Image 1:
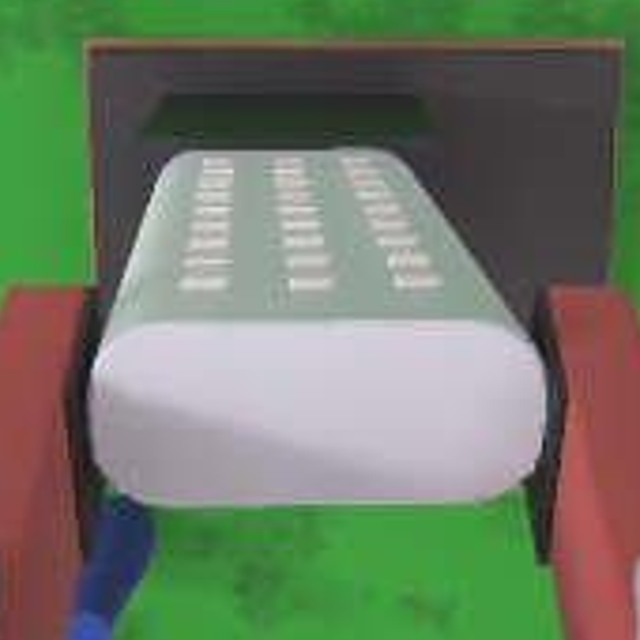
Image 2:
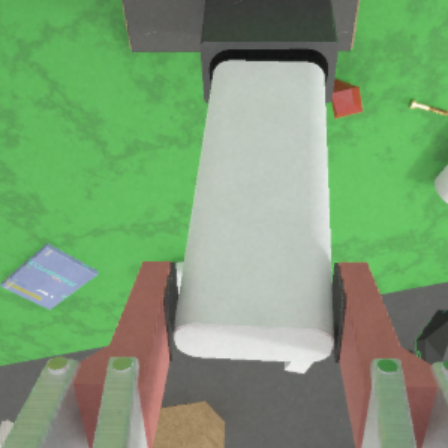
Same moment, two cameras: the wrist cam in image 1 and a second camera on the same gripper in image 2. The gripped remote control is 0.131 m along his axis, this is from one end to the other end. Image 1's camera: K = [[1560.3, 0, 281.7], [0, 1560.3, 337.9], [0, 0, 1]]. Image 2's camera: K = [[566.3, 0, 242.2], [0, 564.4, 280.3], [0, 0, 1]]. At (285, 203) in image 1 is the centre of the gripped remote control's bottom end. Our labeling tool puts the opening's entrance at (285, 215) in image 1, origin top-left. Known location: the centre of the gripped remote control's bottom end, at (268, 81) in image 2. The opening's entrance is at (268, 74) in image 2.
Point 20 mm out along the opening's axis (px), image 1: (283, 239)
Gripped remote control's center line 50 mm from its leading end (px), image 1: (294, 257)
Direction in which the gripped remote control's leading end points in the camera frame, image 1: [-0.02, -0.25, 0.97]
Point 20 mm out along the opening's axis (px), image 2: (269, 101)
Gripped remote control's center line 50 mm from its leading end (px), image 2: (263, 159)
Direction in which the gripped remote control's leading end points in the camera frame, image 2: [0.06, -0.81, 0.58]
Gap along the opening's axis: 1.4 mm
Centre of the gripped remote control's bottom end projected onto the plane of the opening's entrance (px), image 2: (268, 79)
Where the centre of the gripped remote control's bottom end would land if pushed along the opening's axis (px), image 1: (285, 201)
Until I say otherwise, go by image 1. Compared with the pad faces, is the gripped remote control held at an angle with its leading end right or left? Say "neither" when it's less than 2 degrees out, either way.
Left
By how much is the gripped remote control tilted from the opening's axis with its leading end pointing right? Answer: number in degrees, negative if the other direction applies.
-3
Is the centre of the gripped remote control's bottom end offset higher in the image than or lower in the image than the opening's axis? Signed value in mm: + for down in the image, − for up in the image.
-2.6
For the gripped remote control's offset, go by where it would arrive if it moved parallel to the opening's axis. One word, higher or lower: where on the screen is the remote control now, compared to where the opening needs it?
higher
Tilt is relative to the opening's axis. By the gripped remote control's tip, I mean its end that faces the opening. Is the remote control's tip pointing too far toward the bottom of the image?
Yes
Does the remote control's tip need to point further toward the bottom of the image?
No
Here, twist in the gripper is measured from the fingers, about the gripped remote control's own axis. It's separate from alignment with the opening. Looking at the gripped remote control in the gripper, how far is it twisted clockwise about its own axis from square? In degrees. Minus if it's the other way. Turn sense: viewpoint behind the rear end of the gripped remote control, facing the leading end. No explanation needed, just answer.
0
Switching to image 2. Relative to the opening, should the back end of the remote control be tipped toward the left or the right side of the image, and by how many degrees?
Toward the right side, 3 degrees
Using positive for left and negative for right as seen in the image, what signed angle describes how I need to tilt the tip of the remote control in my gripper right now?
3°
